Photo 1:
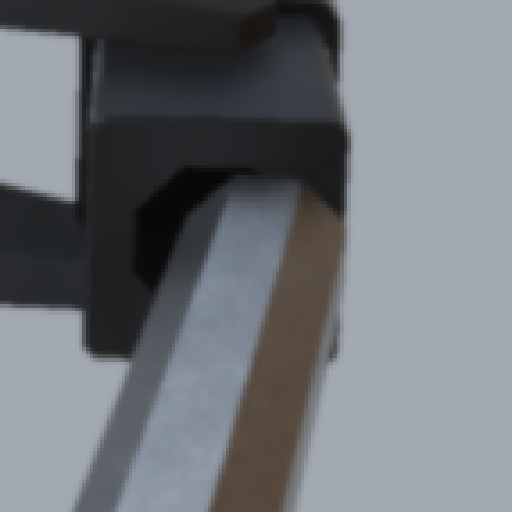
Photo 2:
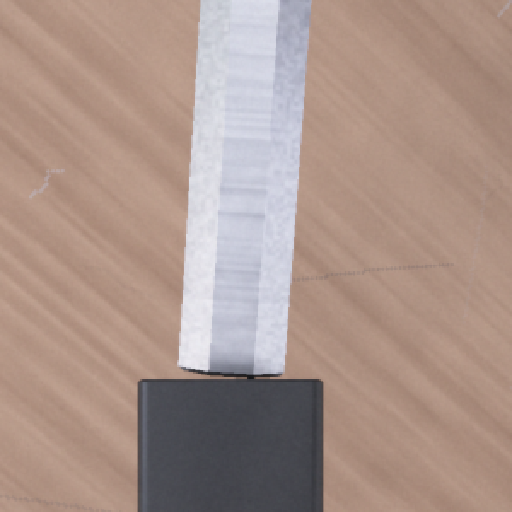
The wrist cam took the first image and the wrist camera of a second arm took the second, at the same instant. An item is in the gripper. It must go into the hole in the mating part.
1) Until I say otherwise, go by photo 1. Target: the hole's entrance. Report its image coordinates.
(214, 244)
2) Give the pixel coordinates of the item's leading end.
(266, 250)
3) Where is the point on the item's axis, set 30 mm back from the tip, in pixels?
(209, 438)
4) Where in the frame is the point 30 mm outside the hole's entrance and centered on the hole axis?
(225, 402)
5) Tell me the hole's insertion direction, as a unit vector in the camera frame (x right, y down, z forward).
[0.03, -0.31, 0.95]
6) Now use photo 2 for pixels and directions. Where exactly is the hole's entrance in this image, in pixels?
(230, 380)
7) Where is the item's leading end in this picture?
(231, 371)
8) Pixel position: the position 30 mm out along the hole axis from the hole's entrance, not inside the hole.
(230, 88)
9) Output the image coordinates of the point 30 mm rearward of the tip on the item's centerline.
(250, 80)
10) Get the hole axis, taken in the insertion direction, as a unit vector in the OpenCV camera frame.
[0.00, 1.00, 0.00]
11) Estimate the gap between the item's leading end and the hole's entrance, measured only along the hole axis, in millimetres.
1.0 mm
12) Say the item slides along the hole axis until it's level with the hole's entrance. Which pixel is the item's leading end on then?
(231, 381)
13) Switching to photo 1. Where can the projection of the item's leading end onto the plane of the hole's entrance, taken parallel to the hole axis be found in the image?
(266, 245)
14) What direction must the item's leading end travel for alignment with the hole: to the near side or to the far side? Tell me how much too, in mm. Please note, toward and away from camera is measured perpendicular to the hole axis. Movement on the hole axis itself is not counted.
Near side, 0.5 mm
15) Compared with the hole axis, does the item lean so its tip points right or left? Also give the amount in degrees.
Right, 9°
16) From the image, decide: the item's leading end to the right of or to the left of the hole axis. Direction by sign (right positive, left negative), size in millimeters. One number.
3.5
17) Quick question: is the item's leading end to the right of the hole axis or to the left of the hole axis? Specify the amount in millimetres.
Right, 3.5 mm
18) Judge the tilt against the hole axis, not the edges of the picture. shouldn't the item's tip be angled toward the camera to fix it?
no
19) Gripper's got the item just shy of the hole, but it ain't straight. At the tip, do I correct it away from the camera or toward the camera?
Away
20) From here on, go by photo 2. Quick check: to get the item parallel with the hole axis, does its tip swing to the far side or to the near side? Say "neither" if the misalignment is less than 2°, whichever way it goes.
Near side
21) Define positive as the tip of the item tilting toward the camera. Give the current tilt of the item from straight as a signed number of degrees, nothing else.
-8
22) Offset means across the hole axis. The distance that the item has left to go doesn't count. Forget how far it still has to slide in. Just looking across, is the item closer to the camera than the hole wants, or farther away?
farther away
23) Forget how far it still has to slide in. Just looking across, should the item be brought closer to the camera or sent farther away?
closer
